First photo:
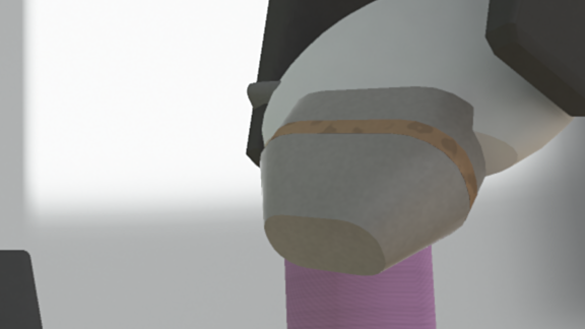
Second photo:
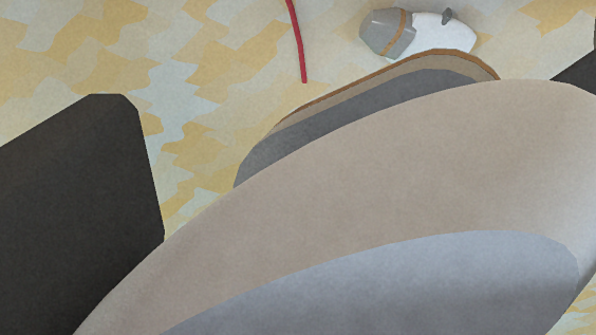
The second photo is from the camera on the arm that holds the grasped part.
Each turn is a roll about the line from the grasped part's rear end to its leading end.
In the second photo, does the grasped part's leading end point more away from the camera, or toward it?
away
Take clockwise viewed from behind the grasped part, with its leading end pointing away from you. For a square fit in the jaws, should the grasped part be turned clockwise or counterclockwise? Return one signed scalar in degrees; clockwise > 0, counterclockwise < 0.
25
